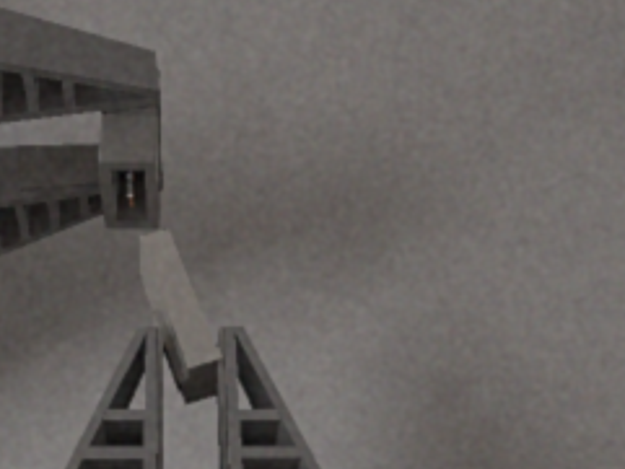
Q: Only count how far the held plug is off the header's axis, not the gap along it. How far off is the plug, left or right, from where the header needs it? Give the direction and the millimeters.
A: 4.5 mm right
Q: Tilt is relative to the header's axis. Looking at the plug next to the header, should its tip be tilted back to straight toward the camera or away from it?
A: Its tip should be tilted back away from the camera.
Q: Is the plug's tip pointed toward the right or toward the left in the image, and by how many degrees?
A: Toward the left, 19°
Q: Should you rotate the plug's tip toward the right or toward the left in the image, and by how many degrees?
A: Toward the right, 19°
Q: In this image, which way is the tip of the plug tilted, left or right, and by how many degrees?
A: Left, 19 degrees
